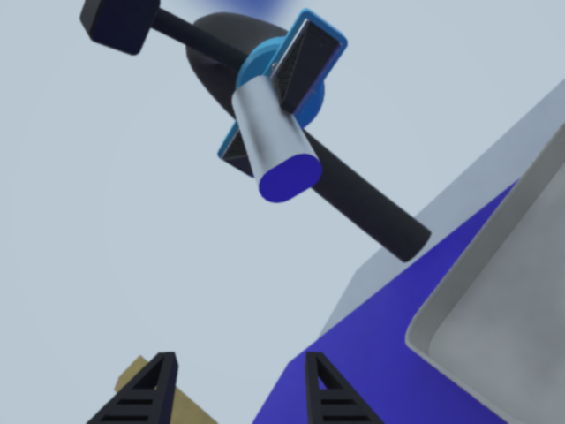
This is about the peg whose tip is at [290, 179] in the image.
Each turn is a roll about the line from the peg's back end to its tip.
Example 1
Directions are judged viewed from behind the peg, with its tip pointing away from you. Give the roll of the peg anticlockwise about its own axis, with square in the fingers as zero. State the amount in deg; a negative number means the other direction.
27

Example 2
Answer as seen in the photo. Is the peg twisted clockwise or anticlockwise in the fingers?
Clockwise

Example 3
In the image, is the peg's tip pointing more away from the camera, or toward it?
Toward

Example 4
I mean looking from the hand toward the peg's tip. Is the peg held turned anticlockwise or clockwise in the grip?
Anticlockwise

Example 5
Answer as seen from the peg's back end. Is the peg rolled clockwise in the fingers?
No
